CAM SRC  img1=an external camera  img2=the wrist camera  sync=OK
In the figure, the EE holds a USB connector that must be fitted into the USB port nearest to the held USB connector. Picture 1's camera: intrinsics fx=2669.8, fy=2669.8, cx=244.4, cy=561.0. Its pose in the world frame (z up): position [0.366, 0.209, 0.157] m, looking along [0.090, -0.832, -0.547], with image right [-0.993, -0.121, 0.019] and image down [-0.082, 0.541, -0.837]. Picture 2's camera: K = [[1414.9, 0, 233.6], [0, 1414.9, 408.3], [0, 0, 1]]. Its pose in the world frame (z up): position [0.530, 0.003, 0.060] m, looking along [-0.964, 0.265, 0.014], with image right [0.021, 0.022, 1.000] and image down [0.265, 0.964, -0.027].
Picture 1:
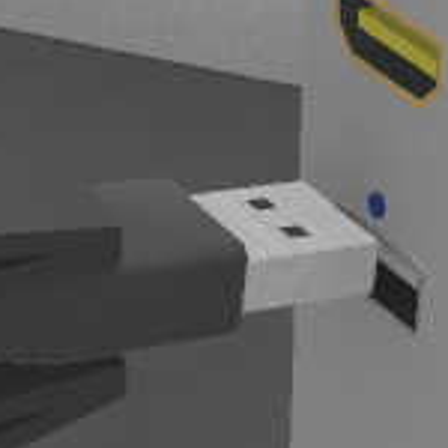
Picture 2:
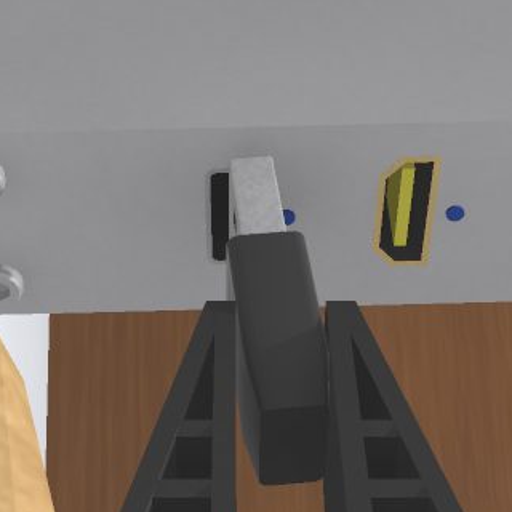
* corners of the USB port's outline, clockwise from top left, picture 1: [336, 205], [420, 272], [416, 334], [333, 265]
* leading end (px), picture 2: [249, 199]
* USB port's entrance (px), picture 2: [235, 217]
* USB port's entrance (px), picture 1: [375, 268]
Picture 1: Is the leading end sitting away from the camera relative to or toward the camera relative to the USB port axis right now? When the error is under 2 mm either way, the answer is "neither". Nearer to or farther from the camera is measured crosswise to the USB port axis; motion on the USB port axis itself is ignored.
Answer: away
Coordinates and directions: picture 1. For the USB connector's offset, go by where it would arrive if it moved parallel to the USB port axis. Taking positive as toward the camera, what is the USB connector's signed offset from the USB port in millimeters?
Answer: -2 mm
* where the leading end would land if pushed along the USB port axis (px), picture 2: [249, 191]
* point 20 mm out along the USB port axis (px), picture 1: [143, 322]
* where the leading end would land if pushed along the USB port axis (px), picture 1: [352, 232]
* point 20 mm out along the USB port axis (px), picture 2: [241, 355]
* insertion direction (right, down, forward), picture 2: [-0.03, -0.77, 0.64]
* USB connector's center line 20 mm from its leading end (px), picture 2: [274, 339]
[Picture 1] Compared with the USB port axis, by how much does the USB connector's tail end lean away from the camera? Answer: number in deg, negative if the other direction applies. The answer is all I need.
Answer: -2.8
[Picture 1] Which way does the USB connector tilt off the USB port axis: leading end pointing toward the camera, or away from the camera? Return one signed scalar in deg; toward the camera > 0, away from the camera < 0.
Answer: -2.8
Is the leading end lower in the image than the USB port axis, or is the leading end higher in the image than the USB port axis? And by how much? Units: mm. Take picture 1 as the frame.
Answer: higher, 3 mm
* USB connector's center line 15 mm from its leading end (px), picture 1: [167, 259]
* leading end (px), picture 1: [338, 235]
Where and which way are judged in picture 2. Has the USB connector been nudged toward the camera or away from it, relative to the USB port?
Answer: Toward it
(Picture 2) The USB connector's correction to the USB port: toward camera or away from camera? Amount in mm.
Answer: Away from camera, 4 mm.
